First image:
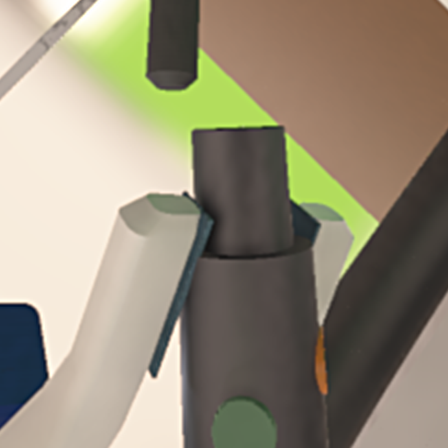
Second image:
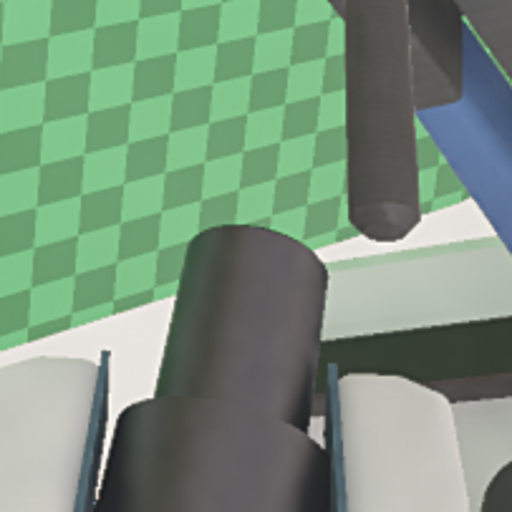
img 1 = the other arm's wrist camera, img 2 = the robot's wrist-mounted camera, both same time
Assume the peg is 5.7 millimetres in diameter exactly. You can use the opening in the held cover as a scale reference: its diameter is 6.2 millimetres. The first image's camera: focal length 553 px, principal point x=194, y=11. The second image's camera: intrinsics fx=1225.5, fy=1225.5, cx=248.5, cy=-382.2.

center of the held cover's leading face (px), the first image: x=237, y=126
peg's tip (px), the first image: x=171, y=87
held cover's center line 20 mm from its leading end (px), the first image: x=247, y=316
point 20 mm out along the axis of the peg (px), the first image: x=162, y=297
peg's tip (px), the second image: x=385, y=233
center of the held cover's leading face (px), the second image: x=257, y=261
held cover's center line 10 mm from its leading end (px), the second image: x=231, y=406
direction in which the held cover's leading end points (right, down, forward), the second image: [0.18, -0.58, 0.80]
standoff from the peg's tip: 3 mm
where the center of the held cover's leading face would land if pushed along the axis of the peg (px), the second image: x=259, y=221
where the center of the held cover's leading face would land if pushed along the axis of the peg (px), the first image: x=237, y=101

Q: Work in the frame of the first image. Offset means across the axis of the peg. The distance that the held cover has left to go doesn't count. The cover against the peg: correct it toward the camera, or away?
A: toward the camera

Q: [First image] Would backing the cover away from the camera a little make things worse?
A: Yes

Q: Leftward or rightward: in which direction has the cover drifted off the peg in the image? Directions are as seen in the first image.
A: Rightward

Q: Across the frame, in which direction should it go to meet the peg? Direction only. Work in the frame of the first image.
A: left

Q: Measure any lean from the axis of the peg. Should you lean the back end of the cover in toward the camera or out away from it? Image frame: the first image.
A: toward

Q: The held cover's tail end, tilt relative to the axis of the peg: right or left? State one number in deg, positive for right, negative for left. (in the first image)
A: 4

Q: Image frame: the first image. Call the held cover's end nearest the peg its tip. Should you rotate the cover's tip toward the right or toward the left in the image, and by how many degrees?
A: Toward the right, 4°
